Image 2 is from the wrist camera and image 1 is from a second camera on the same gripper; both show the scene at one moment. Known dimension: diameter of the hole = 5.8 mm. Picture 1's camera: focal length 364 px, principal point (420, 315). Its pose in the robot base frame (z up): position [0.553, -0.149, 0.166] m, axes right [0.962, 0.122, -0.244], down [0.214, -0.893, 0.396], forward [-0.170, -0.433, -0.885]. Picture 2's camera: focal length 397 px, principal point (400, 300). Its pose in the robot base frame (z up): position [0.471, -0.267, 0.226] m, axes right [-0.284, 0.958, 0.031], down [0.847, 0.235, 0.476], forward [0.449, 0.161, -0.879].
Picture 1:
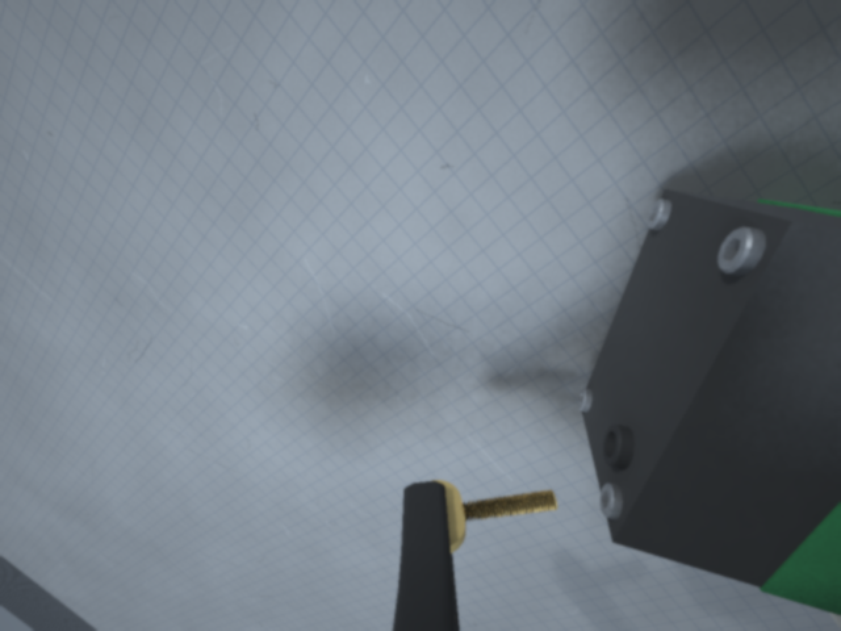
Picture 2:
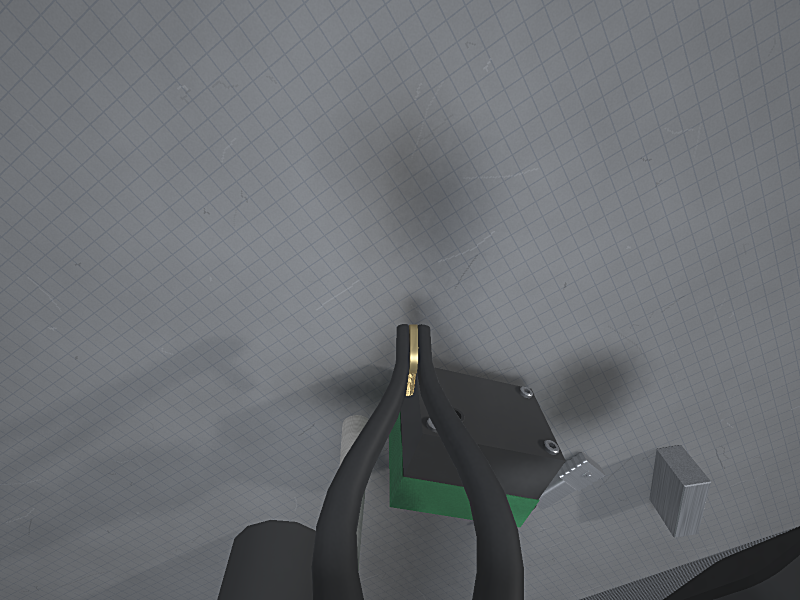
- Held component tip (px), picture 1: (554, 499)
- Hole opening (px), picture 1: (610, 444)
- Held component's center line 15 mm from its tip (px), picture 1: (495, 507)
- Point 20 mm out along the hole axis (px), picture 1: (518, 420)
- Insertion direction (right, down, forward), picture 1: [0.96, 0.21, -0.17]
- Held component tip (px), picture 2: (408, 391)
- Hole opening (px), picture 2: (455, 414)
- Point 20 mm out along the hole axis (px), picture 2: (471, 380)
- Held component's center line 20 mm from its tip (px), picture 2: (411, 364)
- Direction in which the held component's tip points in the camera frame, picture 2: [-0.04, 0.70, 0.71]
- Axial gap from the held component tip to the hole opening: 5 mm
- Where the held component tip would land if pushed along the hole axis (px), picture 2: (404, 400)
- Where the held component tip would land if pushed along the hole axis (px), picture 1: (576, 506)
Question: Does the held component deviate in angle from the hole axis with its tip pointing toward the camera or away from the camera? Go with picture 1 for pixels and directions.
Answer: Away
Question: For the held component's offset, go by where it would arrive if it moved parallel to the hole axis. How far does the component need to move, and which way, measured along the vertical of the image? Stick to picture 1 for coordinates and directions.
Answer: 15 mm toward the top
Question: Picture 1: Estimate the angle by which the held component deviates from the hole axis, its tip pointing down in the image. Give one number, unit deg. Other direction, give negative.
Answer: -22
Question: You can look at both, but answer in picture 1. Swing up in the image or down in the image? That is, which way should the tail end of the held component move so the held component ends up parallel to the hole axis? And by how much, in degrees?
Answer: 22° up
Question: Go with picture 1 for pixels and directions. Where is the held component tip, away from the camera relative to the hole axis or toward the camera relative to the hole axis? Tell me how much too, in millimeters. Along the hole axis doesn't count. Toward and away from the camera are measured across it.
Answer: 18 mm away
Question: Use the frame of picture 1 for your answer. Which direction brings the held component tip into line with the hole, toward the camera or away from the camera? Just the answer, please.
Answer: Toward
